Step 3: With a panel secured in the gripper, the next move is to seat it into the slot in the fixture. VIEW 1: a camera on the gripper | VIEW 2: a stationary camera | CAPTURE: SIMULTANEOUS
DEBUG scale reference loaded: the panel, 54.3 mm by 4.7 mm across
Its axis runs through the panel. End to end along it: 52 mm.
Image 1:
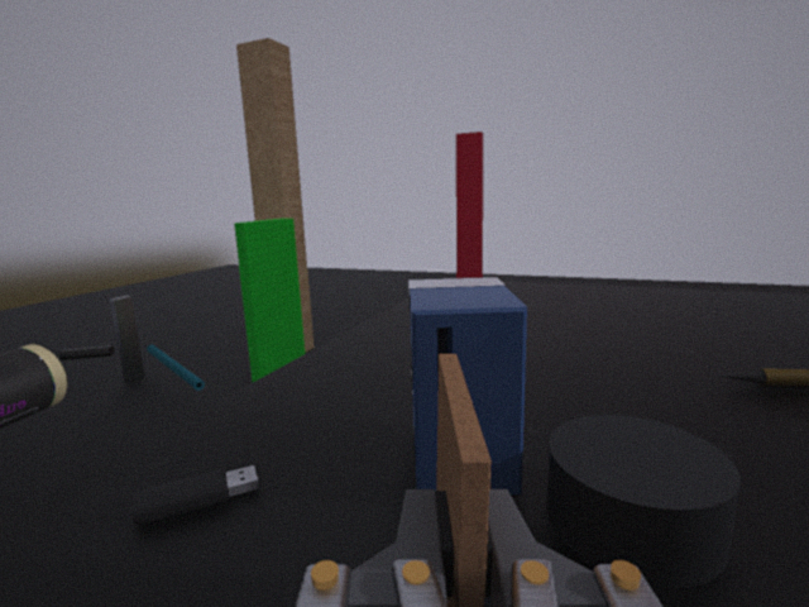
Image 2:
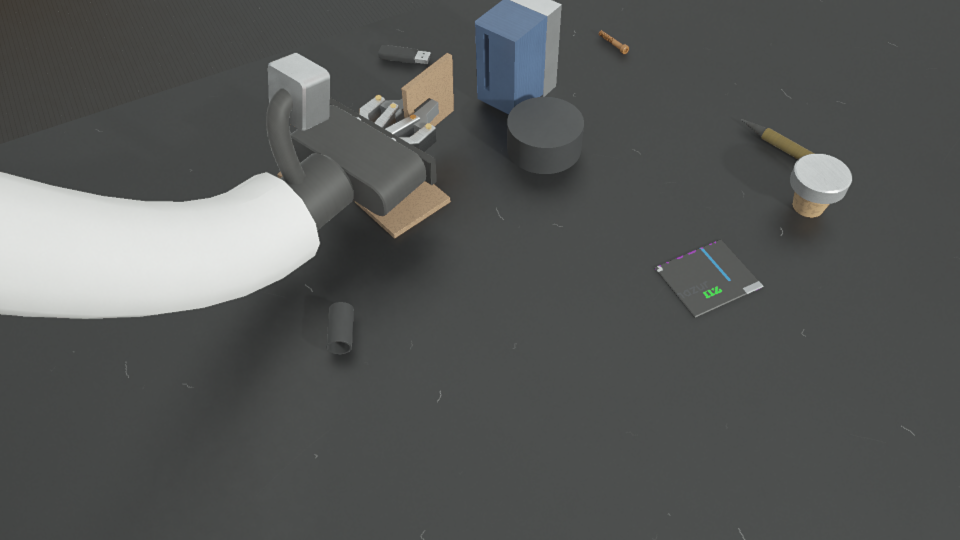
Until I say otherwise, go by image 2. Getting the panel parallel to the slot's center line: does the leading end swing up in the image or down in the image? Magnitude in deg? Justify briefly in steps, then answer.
Leading end at [450, 82]
30 mm back along its center line: [425, 102]
If it were straight, that would be at [425, 102]
The difference has a component of 0.0 px down in the image
At about 1.34 px/mm, that's 0.0 / 1.34 = 0.0 mm
Its rear end leans asin(0.0 / 30) = 0° that way
Final answer: 0°
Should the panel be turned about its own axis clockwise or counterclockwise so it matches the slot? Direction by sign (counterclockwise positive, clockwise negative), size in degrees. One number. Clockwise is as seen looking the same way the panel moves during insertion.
2
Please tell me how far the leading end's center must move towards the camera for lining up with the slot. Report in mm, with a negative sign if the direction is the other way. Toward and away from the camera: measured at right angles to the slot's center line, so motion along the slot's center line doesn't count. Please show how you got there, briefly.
Image 2: leading end at [450, 82], slot at [486, 63]
Image 1: leading end at [445, 444], slot at [445, 398]
Let g be the gap along the axis, d the offset away from image 2's camera, and s the offset downward in image 2
s ≈ -5.8 mm
In image 2 it looks 30.7 mm out along the axis: 0.78 g + 0.62 d = 30.7
In image 1 it looks -2.6 mm across the axis (right is positive): -0.76 d + 0.65 s = -2.6
Solving: g = 40.6 mm, d = -1.5 mm
Final answer: -1.5
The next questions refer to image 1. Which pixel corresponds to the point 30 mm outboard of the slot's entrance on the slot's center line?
[454, 440]
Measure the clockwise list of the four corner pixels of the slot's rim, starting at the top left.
[436, 327], [452, 327], [453, 464], [439, 465]
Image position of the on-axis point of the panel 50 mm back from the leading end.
[469, 591]
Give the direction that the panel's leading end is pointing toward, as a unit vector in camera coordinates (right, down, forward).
[0.00, -0.23, 0.97]
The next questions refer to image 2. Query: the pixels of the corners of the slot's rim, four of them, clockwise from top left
[483, 32], [488, 35], [489, 91], [484, 89]
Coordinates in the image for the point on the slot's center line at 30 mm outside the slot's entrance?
[462, 82]
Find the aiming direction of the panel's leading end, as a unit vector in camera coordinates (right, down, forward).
[0.62, -0.62, 0.47]
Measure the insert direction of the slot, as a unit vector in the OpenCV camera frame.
[0.62, -0.62, 0.47]
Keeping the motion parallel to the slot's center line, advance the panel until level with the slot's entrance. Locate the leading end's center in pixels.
[482, 56]
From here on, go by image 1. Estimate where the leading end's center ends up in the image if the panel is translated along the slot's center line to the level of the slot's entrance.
[436, 386]
